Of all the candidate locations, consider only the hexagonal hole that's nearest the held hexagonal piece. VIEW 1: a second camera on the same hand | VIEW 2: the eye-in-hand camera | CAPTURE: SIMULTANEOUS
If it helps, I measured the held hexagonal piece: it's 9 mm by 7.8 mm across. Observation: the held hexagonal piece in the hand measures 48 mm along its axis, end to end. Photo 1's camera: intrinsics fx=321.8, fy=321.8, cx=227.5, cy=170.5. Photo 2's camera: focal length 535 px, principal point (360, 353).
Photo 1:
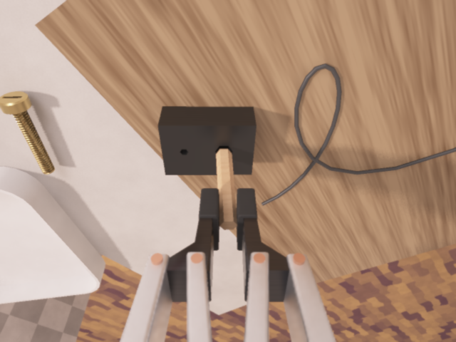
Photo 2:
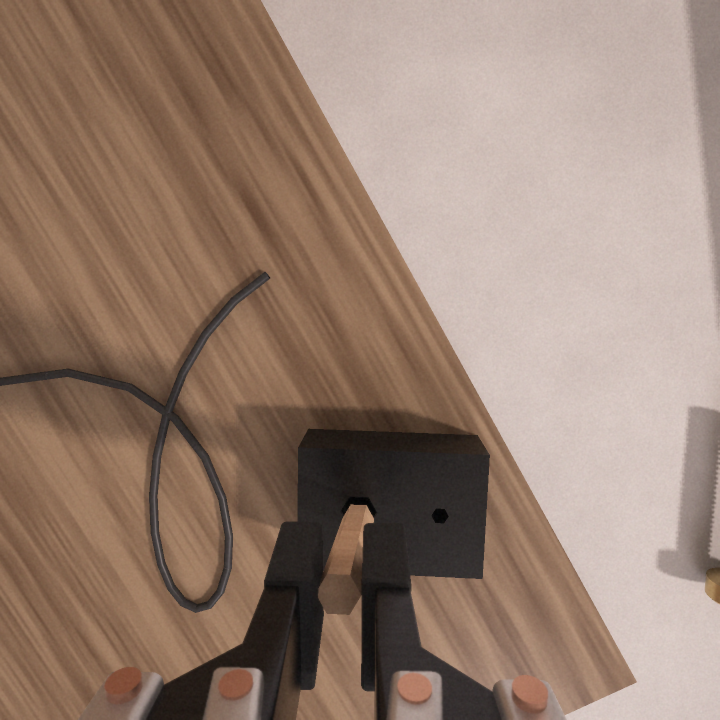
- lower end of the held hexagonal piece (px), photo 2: (358, 518)
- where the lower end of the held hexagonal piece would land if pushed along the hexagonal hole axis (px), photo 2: (358, 514)
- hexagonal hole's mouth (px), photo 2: (358, 512)
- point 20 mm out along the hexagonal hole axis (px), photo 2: (354, 545)
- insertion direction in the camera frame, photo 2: [0.05, -0.13, 0.99]
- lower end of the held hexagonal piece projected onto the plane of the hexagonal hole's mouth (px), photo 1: (223, 151)
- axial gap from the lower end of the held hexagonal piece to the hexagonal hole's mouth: 2.6 mm
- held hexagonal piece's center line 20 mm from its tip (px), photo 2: (351, 543)
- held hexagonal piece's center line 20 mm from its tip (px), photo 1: (225, 180)

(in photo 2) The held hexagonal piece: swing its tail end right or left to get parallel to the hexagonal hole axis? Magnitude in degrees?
right, 3°

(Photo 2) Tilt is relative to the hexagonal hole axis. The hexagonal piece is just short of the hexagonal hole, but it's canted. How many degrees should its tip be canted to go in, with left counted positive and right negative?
+3°
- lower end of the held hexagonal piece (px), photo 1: (223, 153)

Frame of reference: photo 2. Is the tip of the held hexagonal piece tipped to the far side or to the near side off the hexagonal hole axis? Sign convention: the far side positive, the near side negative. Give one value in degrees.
7

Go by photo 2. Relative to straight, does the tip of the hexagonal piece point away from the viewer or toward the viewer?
away
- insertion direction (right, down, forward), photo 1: [-0.03, -0.68, 0.74]

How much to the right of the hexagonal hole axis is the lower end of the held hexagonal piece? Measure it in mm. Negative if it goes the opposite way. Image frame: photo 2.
0.1
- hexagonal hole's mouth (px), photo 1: (223, 152)

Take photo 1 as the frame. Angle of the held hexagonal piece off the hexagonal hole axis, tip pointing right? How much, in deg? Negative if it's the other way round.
-2
